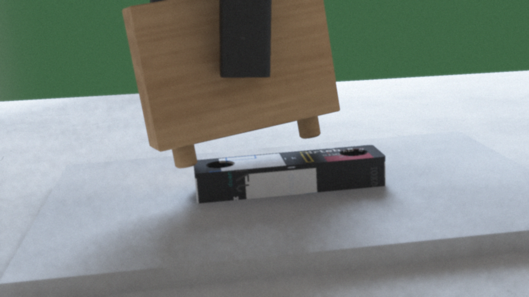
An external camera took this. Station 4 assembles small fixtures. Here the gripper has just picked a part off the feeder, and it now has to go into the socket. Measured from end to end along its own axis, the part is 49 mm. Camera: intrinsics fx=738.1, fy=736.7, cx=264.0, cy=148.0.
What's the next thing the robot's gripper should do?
Swing the part's rear end 6° to the right and 3° toward the viewer, pivoting on its bottom. Turn it 14° clockwise, as seen from its rear end. Move the part 11.4 mm to the right and 3.6 mm toward the viewer. Then push it straight in.
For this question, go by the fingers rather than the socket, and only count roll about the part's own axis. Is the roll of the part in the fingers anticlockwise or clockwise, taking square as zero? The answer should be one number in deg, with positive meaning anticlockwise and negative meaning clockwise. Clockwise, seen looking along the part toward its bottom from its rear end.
+14
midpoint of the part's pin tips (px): (250, 150)
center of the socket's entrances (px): (287, 158)
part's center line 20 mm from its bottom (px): (239, 87)
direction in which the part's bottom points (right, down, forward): [0.17, 0.97, 0.18]
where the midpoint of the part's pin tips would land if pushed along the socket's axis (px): (250, 157)
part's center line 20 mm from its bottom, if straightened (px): (245, 87)
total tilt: 7°
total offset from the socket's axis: 11.9 mm
